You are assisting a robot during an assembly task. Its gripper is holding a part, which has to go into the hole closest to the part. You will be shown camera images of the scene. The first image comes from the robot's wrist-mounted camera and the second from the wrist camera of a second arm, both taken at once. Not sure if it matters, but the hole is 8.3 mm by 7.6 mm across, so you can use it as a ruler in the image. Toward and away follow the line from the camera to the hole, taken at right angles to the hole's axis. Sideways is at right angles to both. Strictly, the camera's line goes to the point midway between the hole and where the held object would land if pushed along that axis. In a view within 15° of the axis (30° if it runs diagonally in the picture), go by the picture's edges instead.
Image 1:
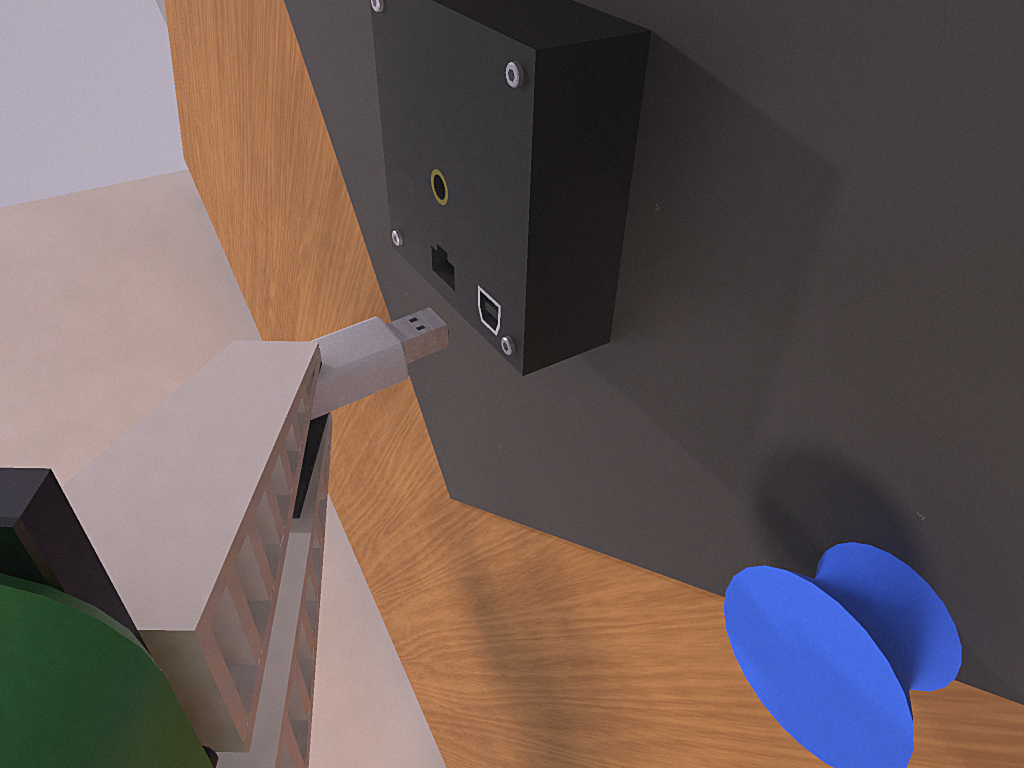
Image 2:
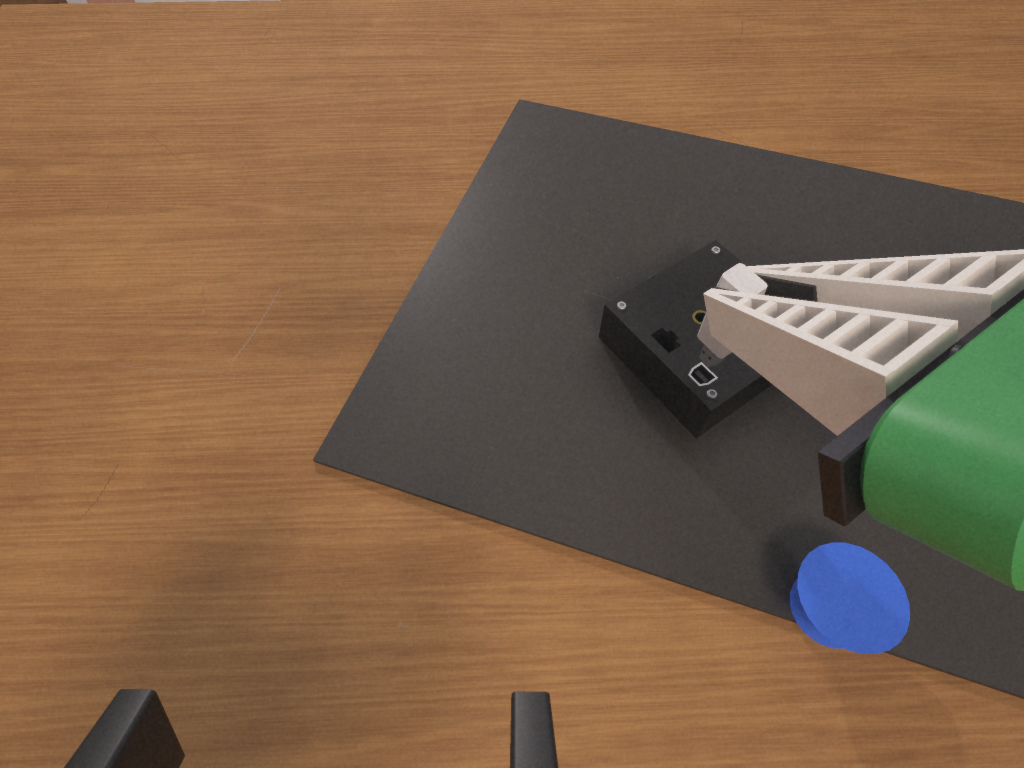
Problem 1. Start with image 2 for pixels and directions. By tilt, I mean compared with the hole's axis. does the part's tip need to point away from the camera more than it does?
no
